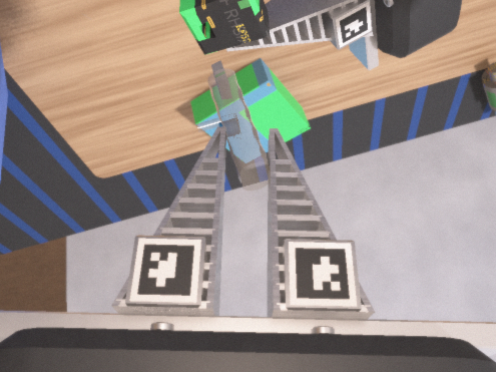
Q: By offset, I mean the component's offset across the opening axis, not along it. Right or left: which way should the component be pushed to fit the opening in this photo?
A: It should be pushed to the left.
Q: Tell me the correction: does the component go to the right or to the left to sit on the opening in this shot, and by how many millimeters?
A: To the left, 3.8 millimeters
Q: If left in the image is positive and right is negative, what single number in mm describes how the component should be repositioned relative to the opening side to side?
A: +3.8 mm
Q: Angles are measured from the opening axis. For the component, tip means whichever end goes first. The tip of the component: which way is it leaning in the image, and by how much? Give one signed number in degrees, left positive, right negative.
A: 14°
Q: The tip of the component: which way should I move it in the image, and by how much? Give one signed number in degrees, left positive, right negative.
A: -14°
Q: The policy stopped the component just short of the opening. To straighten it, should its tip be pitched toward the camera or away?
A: Its tip should be pitched toward the camera.
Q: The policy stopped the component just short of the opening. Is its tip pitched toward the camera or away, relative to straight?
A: Its tip is pitched away from the camera.
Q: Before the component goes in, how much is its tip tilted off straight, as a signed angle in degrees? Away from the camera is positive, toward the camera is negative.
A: +5°
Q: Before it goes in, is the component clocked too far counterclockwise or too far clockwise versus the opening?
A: clockwise
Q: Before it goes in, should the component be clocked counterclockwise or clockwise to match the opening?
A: counterclockwise
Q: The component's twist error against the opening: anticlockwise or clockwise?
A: The twist error is clockwise.
